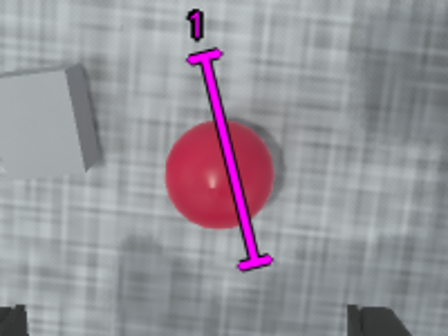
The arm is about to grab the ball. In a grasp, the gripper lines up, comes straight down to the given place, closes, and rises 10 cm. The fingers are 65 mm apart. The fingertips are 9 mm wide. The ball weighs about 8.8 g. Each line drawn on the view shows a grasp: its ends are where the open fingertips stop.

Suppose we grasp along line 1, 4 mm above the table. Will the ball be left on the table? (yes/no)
no
